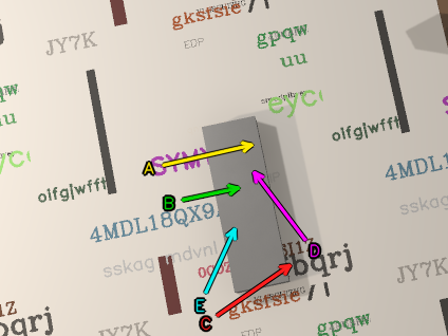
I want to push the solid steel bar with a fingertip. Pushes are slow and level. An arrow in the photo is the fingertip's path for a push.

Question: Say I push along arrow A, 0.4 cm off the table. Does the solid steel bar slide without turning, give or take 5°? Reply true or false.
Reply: false
